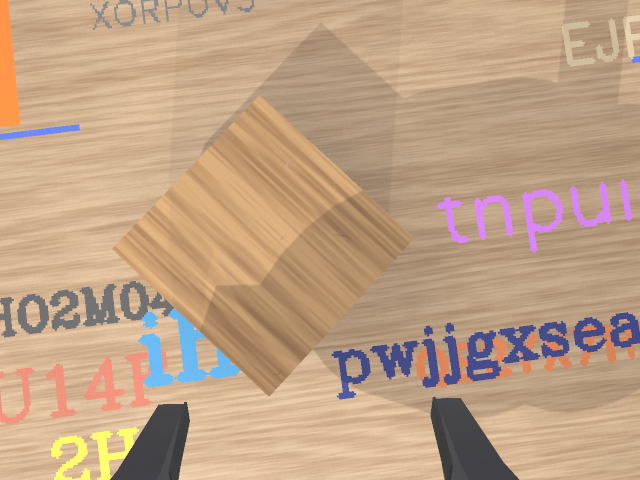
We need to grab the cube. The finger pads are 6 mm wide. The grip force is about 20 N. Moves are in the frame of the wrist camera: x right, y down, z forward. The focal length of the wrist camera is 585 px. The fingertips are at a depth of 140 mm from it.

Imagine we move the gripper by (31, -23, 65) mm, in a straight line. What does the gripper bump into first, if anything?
The cube

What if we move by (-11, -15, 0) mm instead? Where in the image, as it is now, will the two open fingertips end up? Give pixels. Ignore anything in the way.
(141, 350) and (384, 345)
